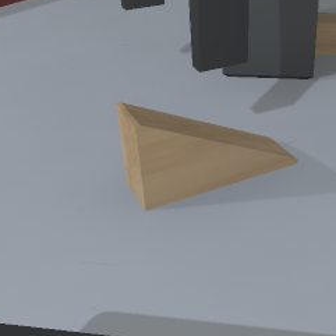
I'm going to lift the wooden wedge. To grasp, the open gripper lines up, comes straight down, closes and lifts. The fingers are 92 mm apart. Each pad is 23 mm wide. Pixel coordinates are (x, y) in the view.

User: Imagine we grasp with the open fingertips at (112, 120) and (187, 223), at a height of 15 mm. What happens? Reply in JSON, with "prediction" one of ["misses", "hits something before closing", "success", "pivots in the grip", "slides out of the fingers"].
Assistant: {"prediction": "success"}
